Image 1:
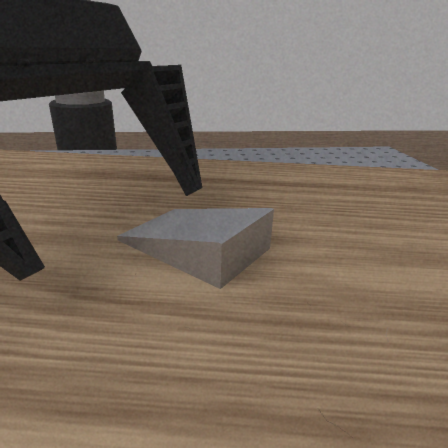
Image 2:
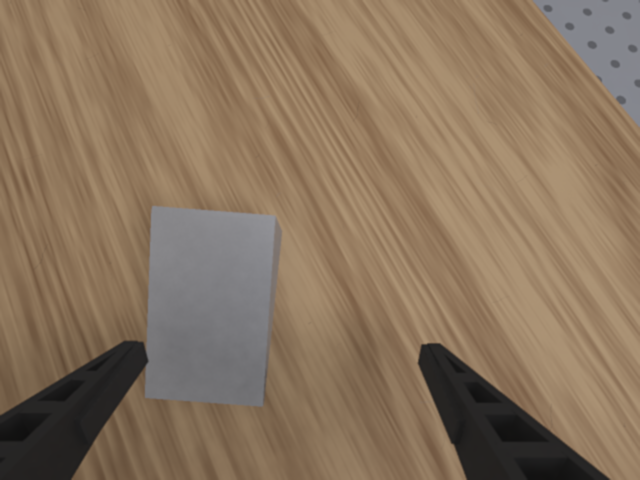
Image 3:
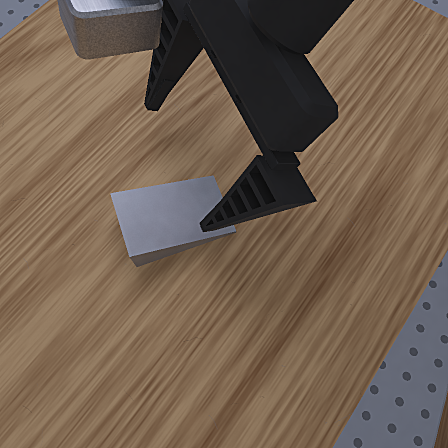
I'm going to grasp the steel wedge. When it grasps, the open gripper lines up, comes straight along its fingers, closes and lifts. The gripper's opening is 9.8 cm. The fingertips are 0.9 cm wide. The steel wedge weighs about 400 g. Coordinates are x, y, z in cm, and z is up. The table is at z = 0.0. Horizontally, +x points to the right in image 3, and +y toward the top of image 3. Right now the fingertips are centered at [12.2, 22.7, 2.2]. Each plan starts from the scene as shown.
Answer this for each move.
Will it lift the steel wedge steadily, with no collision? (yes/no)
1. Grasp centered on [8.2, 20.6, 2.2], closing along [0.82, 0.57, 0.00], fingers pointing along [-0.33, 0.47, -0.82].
no
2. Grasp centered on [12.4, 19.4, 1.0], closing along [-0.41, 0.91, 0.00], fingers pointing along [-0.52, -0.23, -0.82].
yes
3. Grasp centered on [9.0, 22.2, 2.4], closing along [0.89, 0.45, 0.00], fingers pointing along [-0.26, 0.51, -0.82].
no
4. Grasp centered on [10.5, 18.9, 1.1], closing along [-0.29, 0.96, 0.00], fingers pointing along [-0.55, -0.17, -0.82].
yes
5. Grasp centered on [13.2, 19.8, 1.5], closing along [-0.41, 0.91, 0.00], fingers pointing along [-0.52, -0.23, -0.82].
no
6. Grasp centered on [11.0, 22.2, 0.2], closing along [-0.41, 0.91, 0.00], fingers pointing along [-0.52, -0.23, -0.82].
no
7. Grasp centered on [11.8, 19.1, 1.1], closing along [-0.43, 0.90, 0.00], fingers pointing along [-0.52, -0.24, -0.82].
yes
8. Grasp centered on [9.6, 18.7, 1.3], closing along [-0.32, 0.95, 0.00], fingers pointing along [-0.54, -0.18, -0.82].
yes
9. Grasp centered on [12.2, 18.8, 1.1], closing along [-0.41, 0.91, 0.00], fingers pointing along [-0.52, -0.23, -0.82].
yes
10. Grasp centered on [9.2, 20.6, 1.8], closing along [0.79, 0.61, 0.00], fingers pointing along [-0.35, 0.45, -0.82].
no
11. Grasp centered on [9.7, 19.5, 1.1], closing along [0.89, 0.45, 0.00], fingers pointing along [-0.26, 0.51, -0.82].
no
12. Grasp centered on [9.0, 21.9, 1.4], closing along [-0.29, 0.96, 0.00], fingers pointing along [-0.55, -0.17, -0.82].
no
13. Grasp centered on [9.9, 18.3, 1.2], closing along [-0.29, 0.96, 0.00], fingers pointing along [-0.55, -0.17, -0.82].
yes
